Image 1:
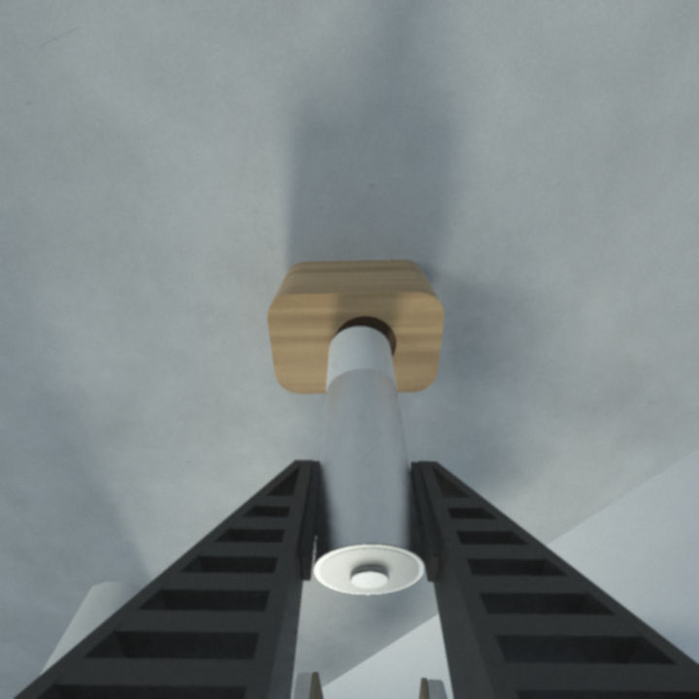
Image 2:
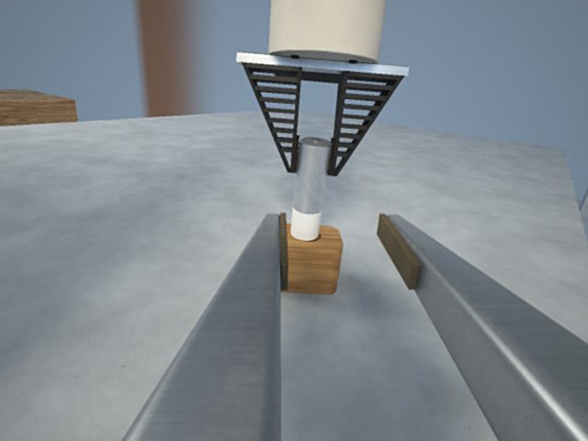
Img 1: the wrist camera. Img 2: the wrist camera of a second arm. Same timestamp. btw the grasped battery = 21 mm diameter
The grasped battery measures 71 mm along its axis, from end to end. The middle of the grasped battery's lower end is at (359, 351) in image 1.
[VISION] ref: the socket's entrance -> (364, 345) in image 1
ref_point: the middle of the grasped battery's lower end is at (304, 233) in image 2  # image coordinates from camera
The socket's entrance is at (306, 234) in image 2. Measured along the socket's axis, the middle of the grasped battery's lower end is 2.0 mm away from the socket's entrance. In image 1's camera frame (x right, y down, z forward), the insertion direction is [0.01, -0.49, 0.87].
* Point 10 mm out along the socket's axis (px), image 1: (365, 359)
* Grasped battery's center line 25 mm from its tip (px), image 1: (361, 403)
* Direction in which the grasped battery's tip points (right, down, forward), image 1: [0.00, -0.59, 0.81]
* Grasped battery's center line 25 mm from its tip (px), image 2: (308, 203)
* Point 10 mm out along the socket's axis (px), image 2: (307, 222)
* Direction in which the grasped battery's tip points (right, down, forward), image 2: [-0.09, 0.86, 0.51]
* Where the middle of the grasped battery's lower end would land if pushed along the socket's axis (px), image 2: (304, 235)
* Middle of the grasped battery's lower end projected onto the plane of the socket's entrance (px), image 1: (359, 348)
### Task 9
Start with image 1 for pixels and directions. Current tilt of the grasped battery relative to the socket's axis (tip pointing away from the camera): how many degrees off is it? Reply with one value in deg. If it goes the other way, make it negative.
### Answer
-7
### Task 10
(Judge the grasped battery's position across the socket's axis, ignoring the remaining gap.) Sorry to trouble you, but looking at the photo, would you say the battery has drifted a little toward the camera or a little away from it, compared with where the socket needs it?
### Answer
away
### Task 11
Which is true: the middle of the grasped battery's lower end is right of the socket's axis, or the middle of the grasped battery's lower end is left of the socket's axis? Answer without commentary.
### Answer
Left
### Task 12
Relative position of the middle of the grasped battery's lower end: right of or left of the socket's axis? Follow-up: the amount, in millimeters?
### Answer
1.9 mm left
